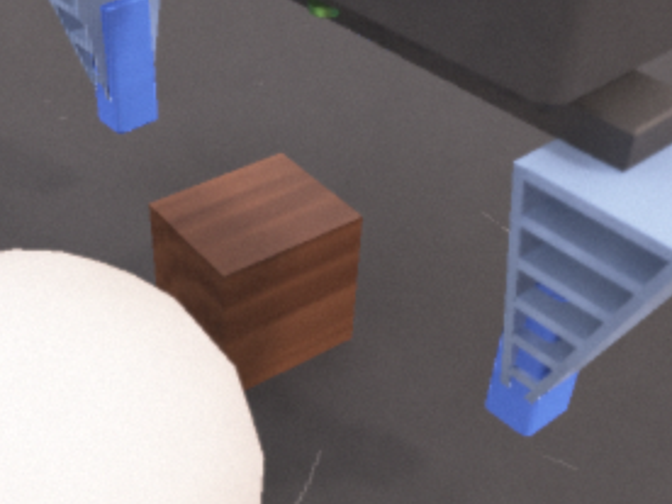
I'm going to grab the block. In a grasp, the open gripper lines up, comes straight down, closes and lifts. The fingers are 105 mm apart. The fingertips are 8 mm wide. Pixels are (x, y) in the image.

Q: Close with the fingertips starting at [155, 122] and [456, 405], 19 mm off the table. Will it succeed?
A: Yes.
